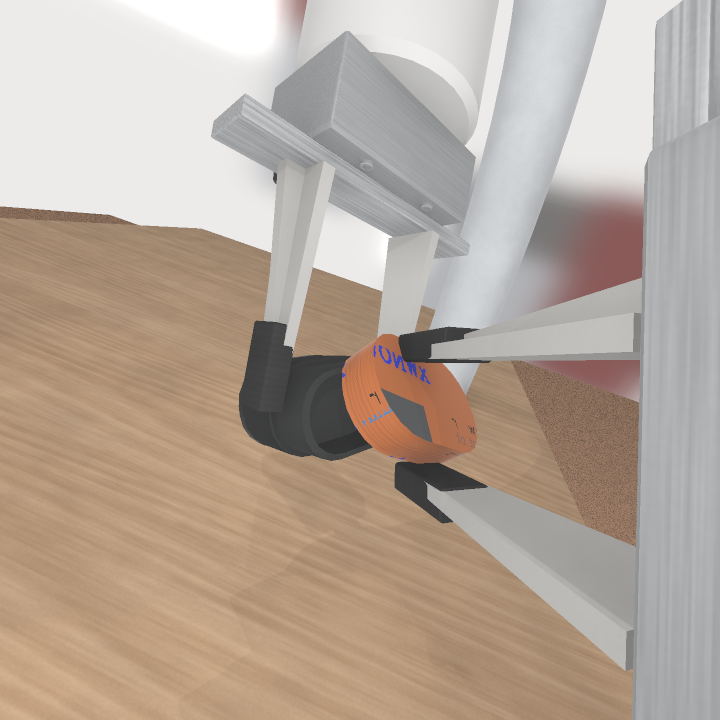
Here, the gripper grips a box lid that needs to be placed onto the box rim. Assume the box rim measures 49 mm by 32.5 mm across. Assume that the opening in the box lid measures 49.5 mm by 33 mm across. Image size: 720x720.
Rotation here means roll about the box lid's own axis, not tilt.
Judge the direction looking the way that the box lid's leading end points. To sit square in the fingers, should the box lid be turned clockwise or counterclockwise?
Counterclockwise
